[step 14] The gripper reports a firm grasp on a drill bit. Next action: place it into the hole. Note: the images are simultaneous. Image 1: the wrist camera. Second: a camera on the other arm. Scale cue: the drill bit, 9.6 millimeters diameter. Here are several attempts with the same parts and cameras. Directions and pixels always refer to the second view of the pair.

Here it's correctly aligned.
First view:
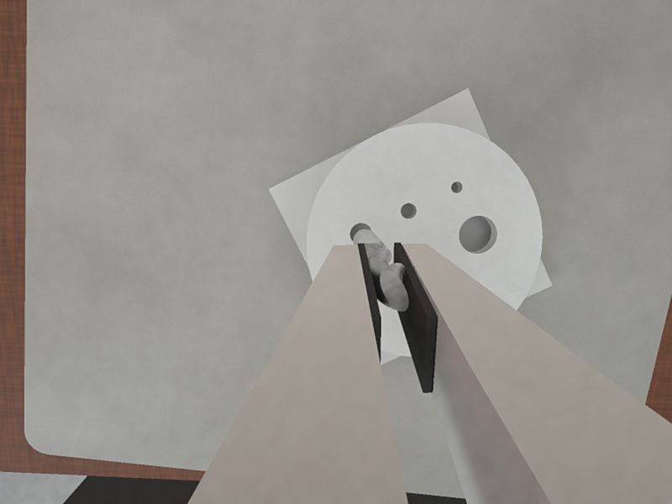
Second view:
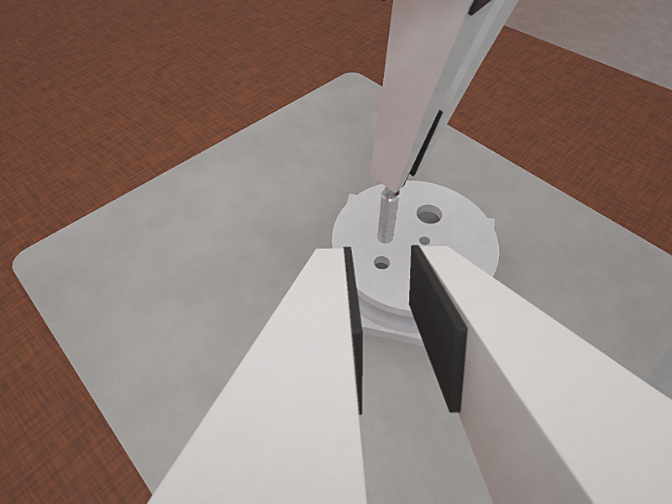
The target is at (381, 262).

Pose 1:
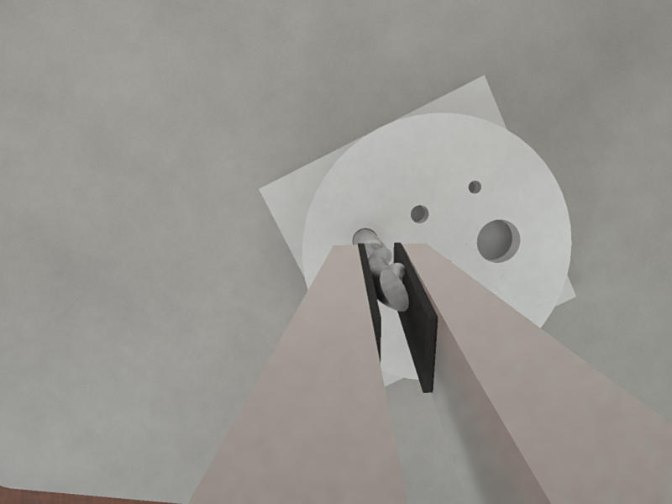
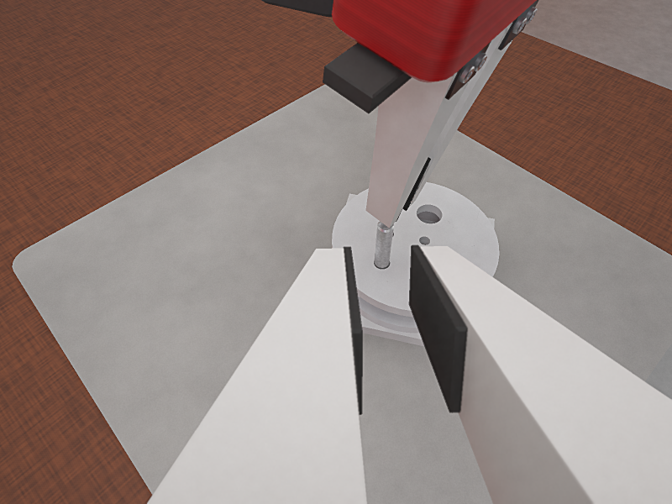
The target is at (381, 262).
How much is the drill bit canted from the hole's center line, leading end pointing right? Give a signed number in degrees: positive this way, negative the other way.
1
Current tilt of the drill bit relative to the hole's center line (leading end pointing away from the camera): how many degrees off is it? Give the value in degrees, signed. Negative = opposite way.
1
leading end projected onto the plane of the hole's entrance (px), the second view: (381, 262)
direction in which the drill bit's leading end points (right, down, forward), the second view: [0.02, 0.58, 0.81]
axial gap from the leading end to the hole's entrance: 0 mm

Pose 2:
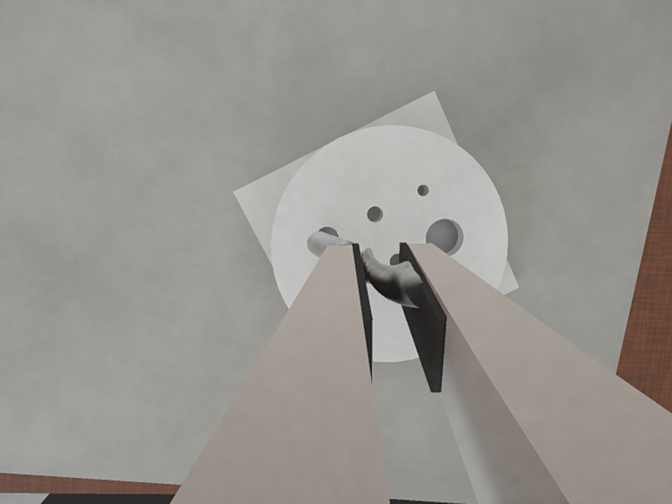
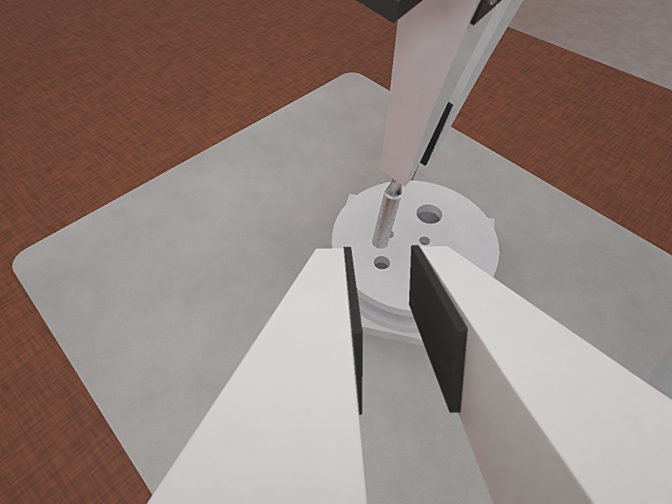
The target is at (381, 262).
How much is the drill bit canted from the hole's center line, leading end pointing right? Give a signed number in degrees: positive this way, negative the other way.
-6
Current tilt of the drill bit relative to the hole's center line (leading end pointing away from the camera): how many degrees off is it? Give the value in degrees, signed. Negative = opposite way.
-11
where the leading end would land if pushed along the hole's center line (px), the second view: (376, 266)
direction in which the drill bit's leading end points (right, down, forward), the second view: [-0.13, 0.72, 0.68]
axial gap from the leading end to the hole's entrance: 23 mm

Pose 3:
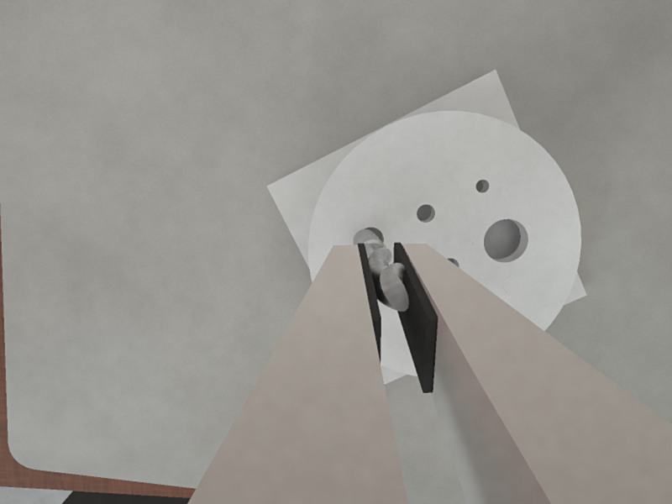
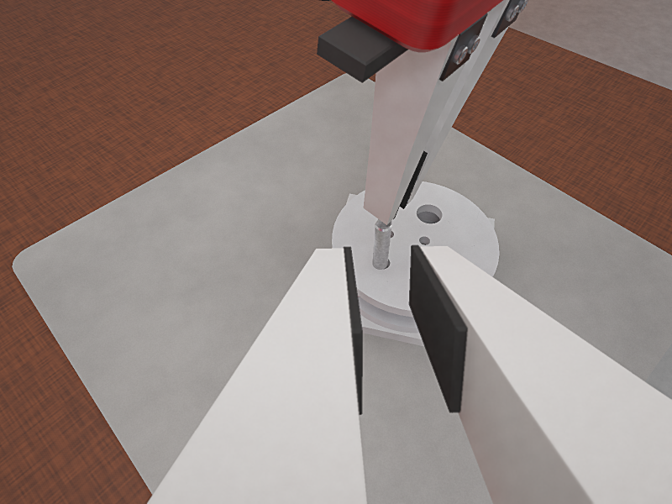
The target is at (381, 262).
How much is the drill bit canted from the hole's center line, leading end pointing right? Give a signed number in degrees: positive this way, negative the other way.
1
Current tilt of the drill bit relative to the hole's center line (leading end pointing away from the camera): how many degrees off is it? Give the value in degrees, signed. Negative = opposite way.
-2
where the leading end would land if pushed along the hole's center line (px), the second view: (379, 265)
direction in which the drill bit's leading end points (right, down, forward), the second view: [0.03, 0.62, 0.78]
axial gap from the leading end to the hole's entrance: 1 mm

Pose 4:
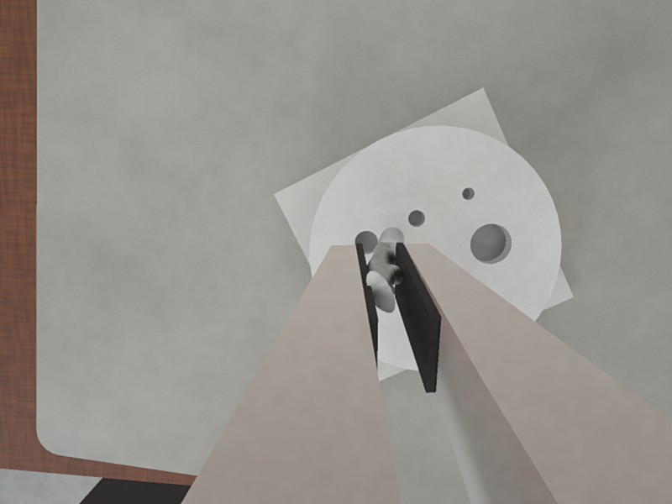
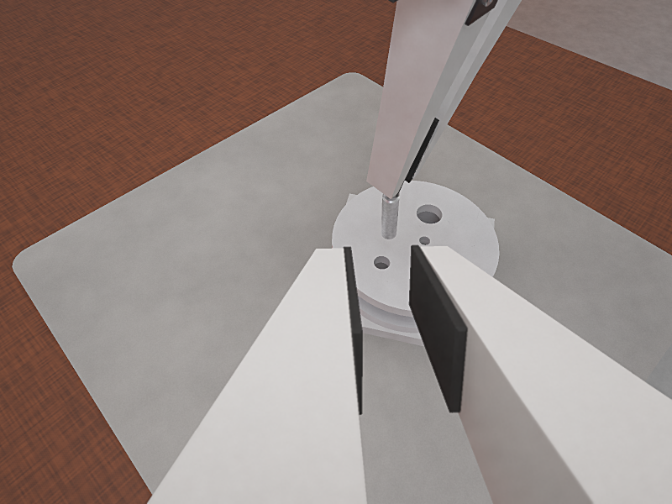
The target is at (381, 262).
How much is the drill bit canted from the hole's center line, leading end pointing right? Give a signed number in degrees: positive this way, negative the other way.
3
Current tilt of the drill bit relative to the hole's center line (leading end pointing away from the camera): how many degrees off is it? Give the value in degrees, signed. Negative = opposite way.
5
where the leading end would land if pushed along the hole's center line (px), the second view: (386, 249)
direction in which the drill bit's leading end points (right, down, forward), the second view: [0.07, 0.52, 0.85]
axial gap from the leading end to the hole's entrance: 17 mm

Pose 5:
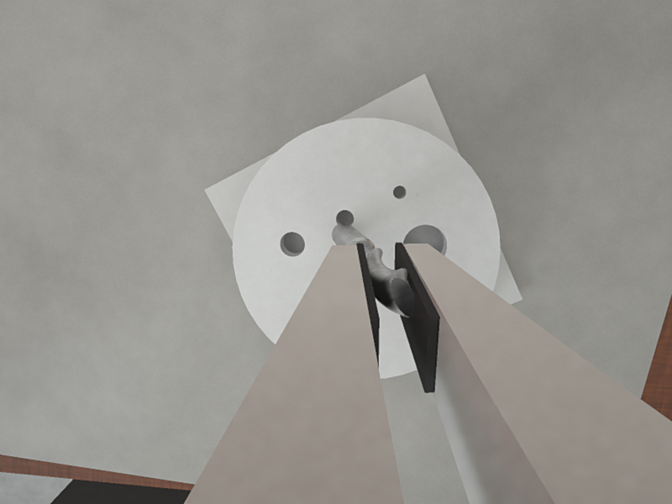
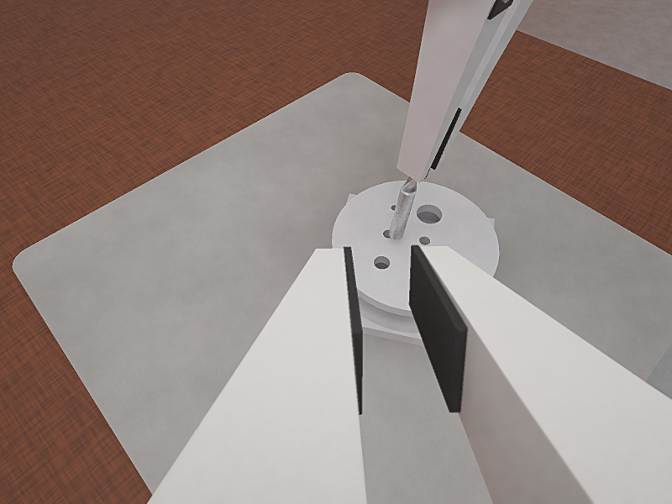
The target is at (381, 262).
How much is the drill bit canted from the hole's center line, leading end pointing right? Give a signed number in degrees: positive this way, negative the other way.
-6
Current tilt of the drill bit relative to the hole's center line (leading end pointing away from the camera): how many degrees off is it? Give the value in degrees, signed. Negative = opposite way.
-10
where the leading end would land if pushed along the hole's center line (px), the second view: (395, 238)
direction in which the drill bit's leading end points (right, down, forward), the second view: [-0.11, 0.70, 0.70]
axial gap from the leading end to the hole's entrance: 3 mm
